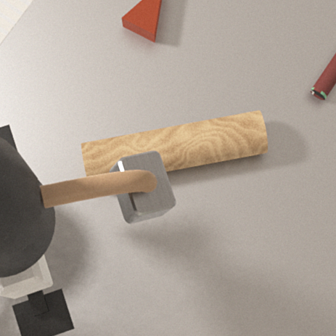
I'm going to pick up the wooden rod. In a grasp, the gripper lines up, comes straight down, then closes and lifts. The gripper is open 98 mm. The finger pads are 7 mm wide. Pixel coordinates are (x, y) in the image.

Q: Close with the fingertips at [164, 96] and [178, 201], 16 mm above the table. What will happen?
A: It's held firmly, and lifts cleanly.
